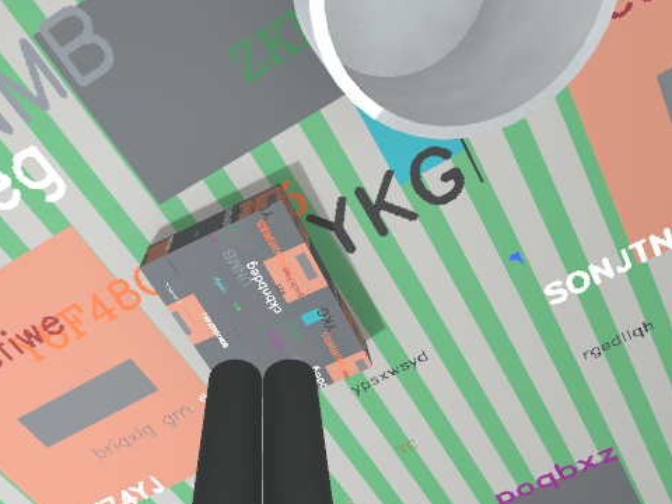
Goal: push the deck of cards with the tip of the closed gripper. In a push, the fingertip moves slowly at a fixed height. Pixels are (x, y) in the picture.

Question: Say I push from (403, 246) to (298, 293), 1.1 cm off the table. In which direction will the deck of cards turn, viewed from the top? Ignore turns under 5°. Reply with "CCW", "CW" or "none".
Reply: none
